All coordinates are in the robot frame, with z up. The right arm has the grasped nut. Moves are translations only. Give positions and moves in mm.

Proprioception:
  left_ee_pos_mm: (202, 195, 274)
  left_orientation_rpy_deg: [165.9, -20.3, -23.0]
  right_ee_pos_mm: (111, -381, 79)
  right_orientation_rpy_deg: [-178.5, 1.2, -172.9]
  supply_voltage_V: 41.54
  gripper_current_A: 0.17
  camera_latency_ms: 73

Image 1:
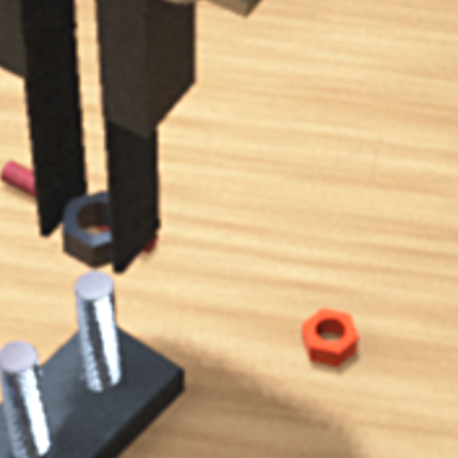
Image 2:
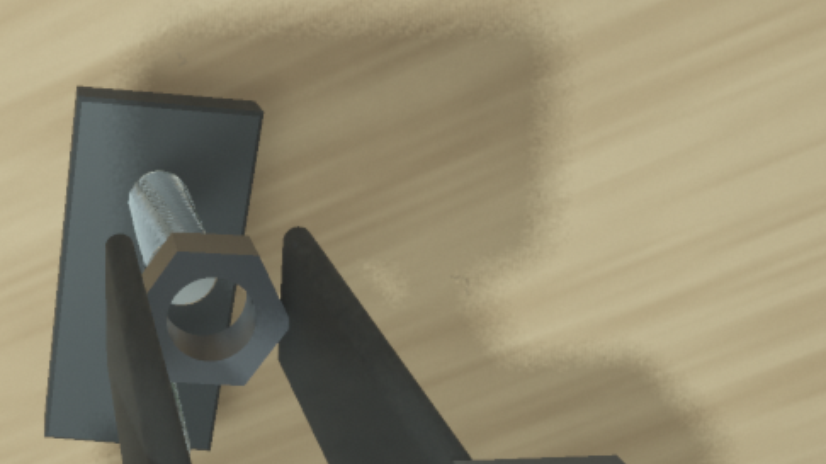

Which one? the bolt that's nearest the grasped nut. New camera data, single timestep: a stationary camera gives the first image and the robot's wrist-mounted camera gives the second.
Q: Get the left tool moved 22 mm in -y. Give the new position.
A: (202, 173, 274)
